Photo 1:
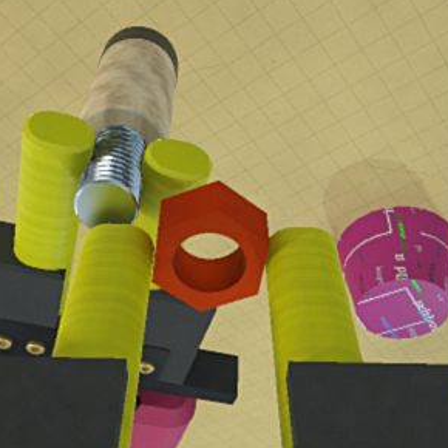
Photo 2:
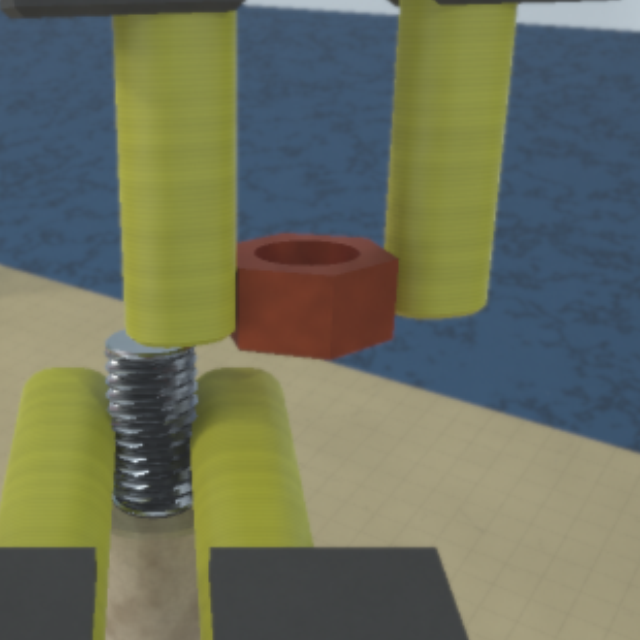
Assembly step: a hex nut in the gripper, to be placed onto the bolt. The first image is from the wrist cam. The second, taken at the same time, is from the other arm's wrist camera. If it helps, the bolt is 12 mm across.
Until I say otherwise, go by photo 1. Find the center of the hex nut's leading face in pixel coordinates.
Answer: x=210, y=230
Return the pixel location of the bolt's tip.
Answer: x=106, y=208
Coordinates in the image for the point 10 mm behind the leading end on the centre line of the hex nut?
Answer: x=209, y=263
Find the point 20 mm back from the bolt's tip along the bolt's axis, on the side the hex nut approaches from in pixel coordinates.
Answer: x=90, y=275
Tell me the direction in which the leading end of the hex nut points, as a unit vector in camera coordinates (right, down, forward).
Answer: [0.01, -0.62, 0.79]
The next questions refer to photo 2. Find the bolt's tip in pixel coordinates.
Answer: x=150, y=339
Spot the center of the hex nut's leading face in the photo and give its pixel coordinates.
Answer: x=303, y=331
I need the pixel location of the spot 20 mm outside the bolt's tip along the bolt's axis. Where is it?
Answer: x=145, y=178
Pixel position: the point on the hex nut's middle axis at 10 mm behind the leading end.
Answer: x=306, y=254
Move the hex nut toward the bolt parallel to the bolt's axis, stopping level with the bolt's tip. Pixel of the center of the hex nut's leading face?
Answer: x=303, y=333
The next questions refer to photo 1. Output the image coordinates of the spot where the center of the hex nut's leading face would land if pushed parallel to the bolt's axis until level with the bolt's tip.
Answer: x=210, y=230
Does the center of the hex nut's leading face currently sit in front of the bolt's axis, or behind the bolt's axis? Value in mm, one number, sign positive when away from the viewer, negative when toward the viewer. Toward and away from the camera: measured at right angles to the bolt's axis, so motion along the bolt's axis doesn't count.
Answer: 1.7
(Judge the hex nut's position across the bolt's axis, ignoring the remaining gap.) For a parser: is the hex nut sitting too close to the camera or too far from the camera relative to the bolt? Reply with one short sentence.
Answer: It is too far from the camera.
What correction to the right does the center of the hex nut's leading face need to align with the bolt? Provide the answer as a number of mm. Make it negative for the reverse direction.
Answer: -19.4
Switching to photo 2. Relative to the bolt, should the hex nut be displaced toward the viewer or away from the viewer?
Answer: Toward the viewer
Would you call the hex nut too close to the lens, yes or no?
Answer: No
